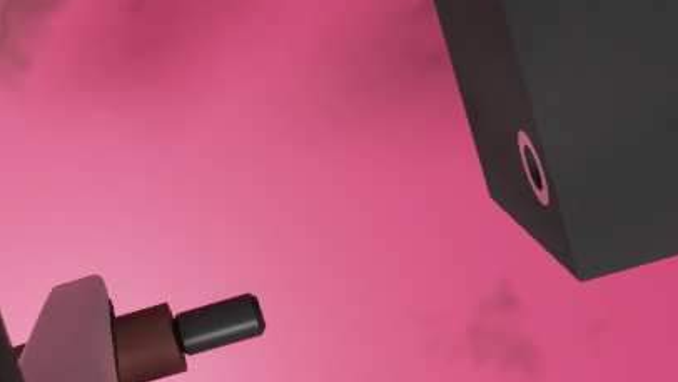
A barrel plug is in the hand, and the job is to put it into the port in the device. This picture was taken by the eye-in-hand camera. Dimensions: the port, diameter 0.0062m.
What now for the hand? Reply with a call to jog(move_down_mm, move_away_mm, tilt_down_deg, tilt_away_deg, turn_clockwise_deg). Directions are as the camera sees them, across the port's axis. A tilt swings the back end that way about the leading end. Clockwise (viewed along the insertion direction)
jog(-7.8, 8.6, 0, 0, 0)
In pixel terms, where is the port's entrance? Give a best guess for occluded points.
(533, 167)
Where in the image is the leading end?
(261, 312)
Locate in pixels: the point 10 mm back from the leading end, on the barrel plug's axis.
(184, 334)
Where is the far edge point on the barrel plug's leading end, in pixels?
(261, 311)
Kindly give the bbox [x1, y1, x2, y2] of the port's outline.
[524, 144, 542, 190]
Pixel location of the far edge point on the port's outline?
(528, 169)
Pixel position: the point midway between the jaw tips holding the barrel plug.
(99, 350)
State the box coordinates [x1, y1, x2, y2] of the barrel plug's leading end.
[257, 297, 266, 327]
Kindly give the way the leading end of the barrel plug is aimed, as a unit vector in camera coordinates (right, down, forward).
[0.95, -0.30, -0.13]
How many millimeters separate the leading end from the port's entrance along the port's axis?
38.2 mm
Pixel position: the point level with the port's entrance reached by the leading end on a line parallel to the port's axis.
(568, 223)
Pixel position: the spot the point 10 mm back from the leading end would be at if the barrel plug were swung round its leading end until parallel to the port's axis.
(184, 334)
